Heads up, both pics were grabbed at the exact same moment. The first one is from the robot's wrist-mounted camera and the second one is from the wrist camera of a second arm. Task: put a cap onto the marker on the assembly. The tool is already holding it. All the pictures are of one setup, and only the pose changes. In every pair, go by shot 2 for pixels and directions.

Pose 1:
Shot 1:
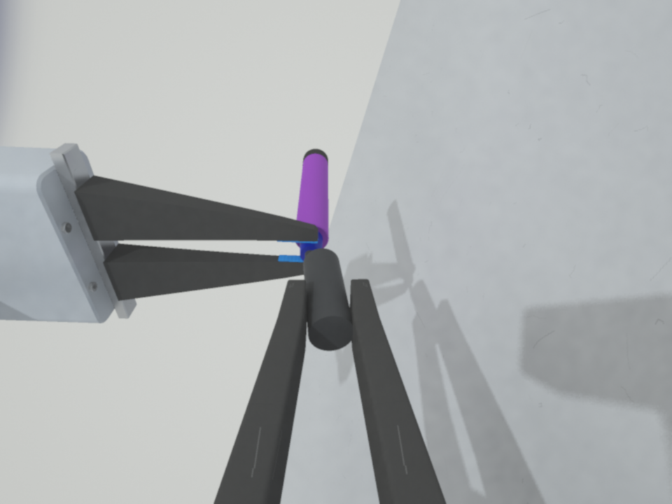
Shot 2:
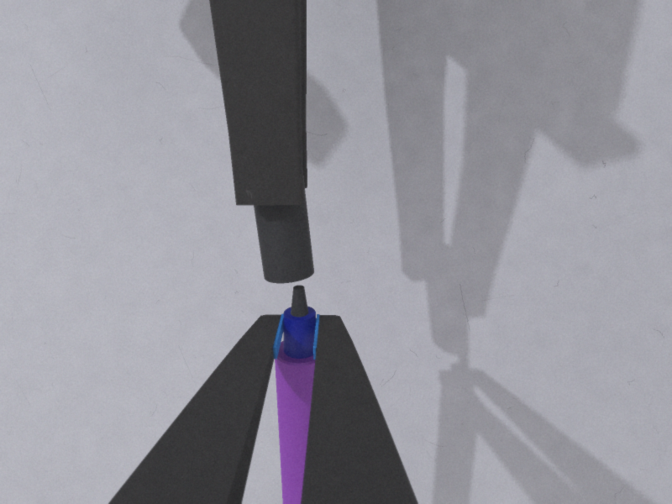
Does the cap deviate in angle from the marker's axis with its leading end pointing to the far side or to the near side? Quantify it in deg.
Near side, 6 degrees
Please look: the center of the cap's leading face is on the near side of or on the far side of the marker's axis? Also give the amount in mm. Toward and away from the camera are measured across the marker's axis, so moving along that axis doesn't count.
Far side, 5.6 mm
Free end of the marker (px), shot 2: x=298, y=287
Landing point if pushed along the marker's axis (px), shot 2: x=289, y=280
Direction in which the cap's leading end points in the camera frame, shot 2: [0.10, 0.96, 0.24]

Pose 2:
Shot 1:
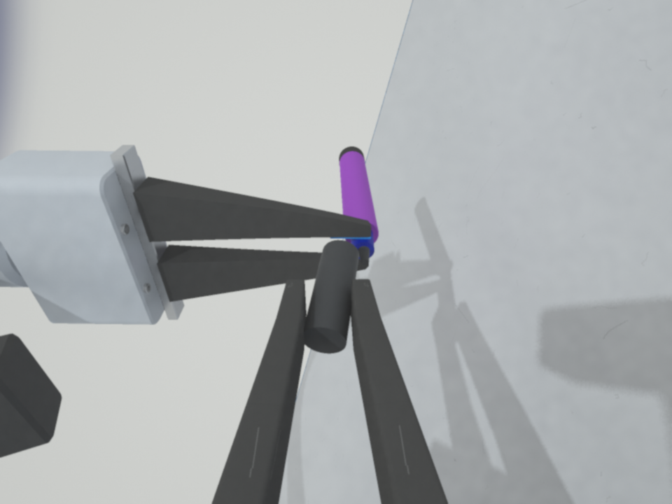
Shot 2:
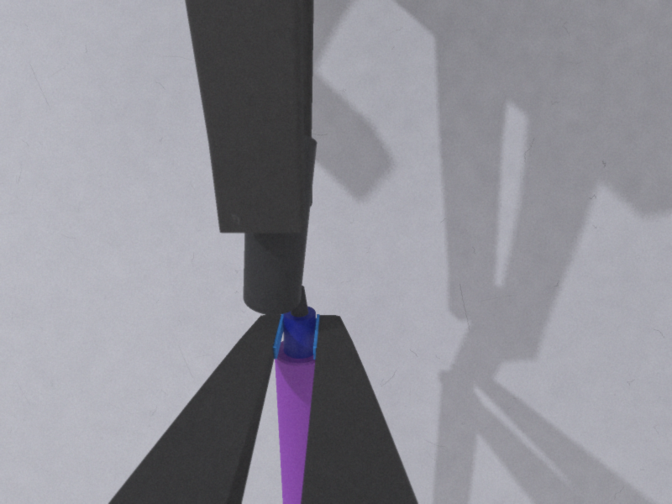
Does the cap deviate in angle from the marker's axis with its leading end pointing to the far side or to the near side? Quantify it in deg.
Far side, 10 degrees
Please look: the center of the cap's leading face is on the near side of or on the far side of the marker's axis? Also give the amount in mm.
Near side, 10.3 mm
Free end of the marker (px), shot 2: x=298, y=287
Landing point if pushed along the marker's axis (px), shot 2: x=272, y=303
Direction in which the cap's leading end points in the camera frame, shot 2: [-0.12, 0.87, 0.48]

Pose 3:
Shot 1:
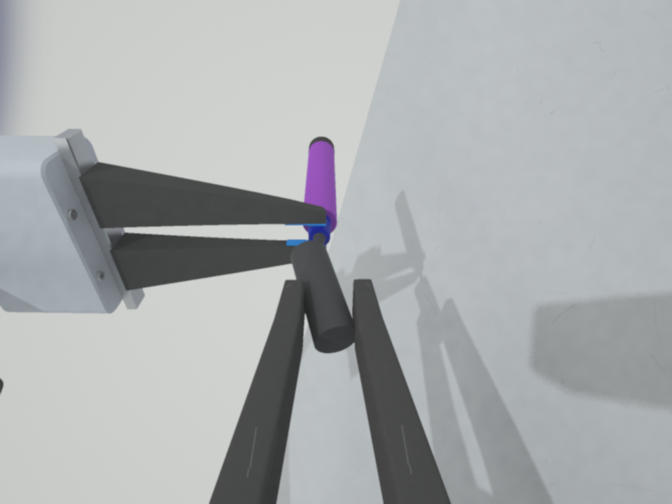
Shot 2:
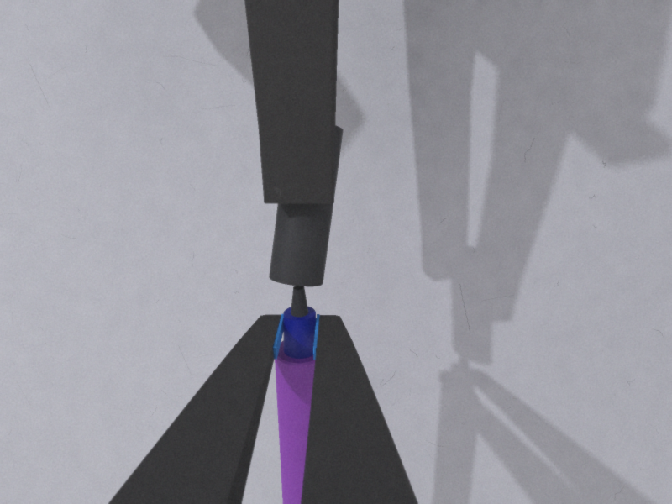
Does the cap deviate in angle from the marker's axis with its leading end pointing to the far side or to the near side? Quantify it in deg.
Near side, 14 degrees
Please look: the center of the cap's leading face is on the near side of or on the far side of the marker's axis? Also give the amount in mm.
Near side, 4.4 mm
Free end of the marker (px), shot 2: x=298, y=287
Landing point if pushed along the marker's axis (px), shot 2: x=296, y=293
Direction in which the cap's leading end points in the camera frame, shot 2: [-0.13, 0.99, 0.09]
